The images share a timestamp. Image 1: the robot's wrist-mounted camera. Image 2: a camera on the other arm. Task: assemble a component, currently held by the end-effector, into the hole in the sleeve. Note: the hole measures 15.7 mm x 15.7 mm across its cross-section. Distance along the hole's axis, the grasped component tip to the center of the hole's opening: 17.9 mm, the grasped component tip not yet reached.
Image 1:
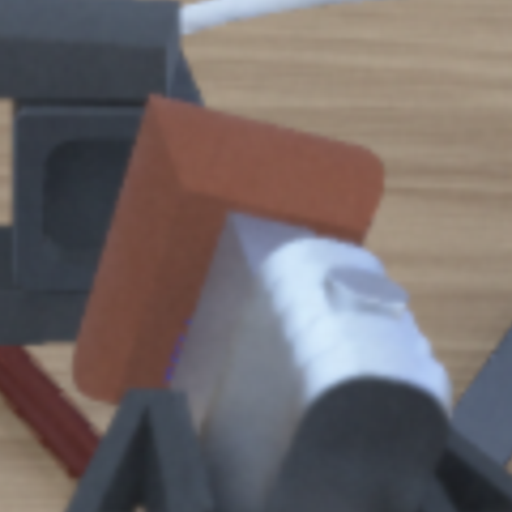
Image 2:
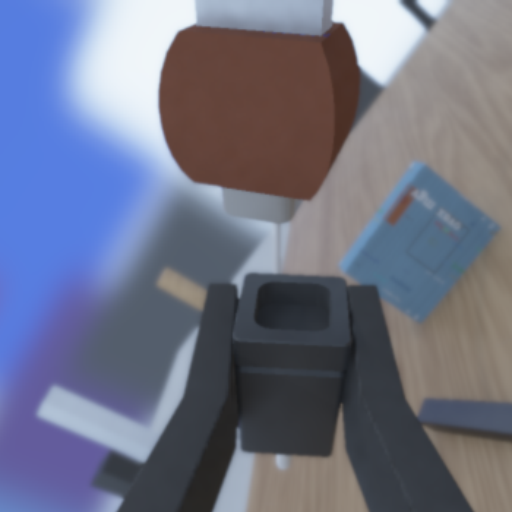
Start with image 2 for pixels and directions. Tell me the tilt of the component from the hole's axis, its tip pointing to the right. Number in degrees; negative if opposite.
0.0
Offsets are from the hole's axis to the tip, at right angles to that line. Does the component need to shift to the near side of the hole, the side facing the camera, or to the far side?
near
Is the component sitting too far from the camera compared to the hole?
Yes
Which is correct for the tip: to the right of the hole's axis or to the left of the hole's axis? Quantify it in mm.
6.1 mm left
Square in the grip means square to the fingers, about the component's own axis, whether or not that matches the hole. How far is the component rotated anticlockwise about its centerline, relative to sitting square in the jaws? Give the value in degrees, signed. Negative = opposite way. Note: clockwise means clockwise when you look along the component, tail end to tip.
-13.6
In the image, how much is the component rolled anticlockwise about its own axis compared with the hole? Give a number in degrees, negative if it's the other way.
-13.6
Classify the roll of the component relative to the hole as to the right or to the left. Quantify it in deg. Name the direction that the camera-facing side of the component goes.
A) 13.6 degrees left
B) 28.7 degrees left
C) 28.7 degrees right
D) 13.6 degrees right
A
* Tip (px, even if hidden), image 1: x=197, y=205
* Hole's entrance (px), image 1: x=109, y=204
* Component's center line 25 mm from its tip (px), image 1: x=230, y=303
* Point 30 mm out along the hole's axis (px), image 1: x=129, y=309
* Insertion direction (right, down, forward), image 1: [0.00, -0.51, 0.86]
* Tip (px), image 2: x=265, y=204
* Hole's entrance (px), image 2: x=293, y=304
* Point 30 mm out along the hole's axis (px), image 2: x=301, y=158
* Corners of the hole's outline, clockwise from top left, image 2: x=259, y=280, x=331, y=284, x=332, y=332, x=251, y=328
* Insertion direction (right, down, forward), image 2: [-0.02, 0.72, 0.69]
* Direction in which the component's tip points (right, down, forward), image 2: [-0.02, 0.72, 0.69]
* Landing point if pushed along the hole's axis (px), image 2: x=265, y=281
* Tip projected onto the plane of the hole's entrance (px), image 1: x=179, y=151
